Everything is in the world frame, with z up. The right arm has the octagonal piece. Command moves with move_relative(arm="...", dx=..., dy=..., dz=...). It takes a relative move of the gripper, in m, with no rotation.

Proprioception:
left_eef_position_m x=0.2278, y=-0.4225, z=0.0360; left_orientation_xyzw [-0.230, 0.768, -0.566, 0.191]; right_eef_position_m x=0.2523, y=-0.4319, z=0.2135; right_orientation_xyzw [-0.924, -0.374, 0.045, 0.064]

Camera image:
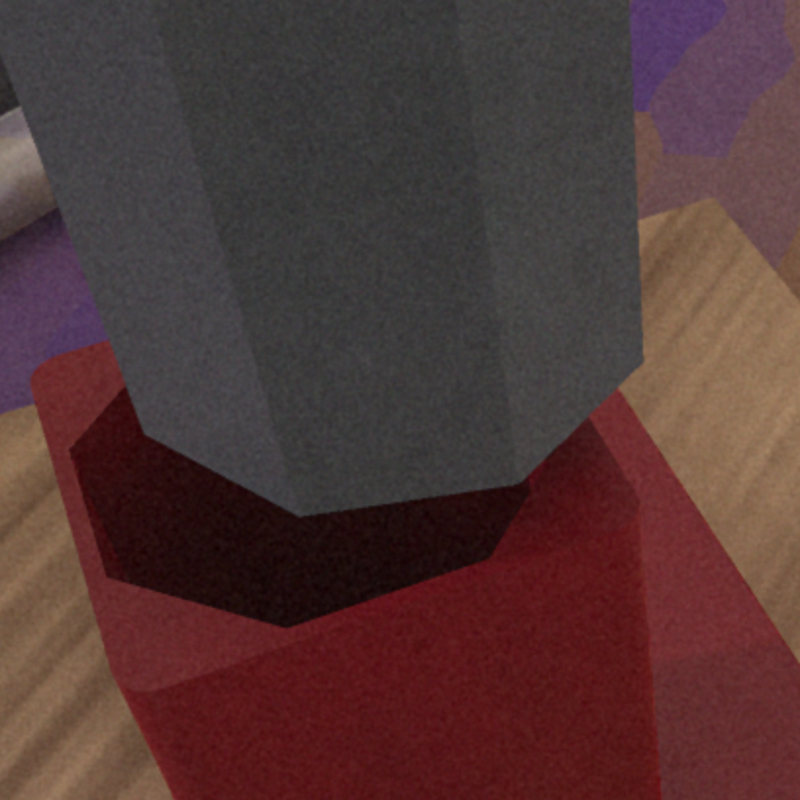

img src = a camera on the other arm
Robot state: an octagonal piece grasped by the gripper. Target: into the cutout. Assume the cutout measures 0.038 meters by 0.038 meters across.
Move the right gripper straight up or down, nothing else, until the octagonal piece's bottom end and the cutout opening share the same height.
move_relative(arm="right", dx=0.0000, dy=0.0000, dz=-0.0077)
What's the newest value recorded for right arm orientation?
[-0.924, -0.374, 0.045, 0.064]
